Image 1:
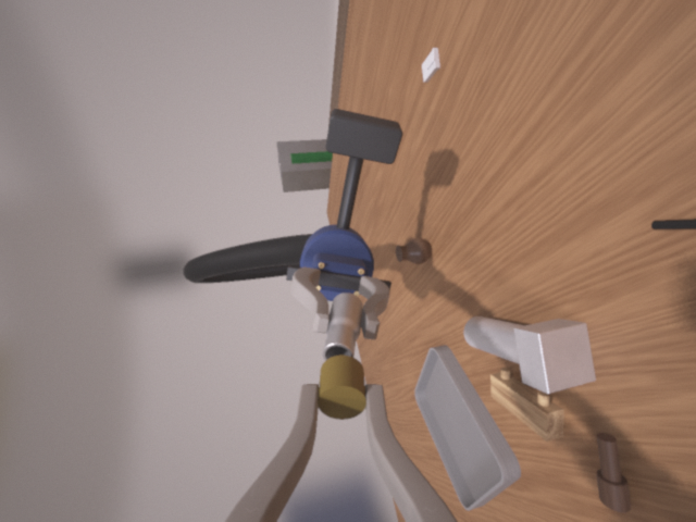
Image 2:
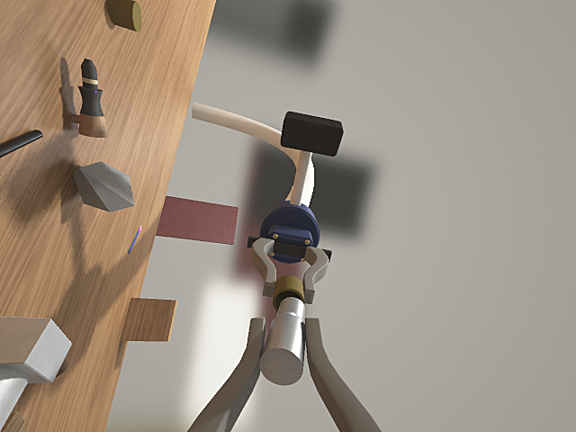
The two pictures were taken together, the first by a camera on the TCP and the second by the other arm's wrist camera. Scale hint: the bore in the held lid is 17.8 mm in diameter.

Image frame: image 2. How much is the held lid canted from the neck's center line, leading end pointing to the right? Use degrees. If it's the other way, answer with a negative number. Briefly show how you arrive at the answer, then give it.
Leading end at (288,302)
10 mm back along its center line: (288,294)
If it were straight, that would be at (290,294)
The difference has a component of 1.7 px to the left
At about 1.43 px/mm, that's 1.7 / 1.43 = 1.2 mm
Its rear end leans asin(1.2 / 10) = 7° that way, so its leading end points to the right
=> +7
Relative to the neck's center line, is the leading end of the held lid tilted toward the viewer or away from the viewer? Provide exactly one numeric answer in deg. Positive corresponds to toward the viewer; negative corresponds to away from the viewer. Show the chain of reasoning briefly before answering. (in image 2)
Leading end at (288,302)
10 mm back along its center line: (288,294)
If it were straight, that would be at (290,294)
The difference has a component of 0.0 px toward the viewer
At about 1.27 px/mm, that's 0.0 / 1.27 = 0.0 mm
Its rear end leans asin(0.0 / 10) = 0° that way
=> 0
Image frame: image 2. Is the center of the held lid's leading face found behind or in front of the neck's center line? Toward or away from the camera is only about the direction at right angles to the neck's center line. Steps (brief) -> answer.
Image 2: leading end at (288,302), neck at (292,308)
Image 1: leading end at (342,371), neck at (338,356)
Let g be the gap along the axis, d the offset away from image 2's camera, and s the offset to the right in image 2
s ≈ -3.1 mm
In image 2 it looks 2.9 mm out along the axis: 0.57 g - 0.82 d - 0.01 s = 2.9
In image 1 it looks 6.4 mm out along the axis: 0.71 g + 0.7 d + 0.1 s = 6.4
Solving: g = 7.7 mm, d = 1.8 mm
=> Behind
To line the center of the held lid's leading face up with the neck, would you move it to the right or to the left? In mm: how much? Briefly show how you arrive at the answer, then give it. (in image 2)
Leading end at (288,302), neck at (292,308)
Gap along the axis ≈ 7.7 mm
Pushed straight on, it lands at (286,309)
Its miss has a component of 4.9 px to the left
Scale that way ≈ 1.6 px/mm
Offset = 4.9 / 1.6 = 3.1 mm
=> Right, 3.1 mm
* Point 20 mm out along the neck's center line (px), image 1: (331,388)
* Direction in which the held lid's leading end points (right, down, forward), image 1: [0.00, -0.44, 0.90]
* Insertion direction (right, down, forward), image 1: [0.12, -0.43, 0.89]
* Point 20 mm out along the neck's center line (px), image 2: (295,291)
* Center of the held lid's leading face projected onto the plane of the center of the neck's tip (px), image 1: (344,359)
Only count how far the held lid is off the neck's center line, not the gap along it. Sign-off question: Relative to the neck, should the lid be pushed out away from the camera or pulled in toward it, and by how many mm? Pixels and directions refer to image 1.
In toward the camera, 1.4 mm
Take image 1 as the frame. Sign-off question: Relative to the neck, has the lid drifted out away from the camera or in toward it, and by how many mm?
Out away from the camera, 1.4 mm
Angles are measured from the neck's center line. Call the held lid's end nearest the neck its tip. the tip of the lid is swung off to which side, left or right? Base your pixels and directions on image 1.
left
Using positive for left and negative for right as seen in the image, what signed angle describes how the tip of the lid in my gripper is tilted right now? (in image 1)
7°
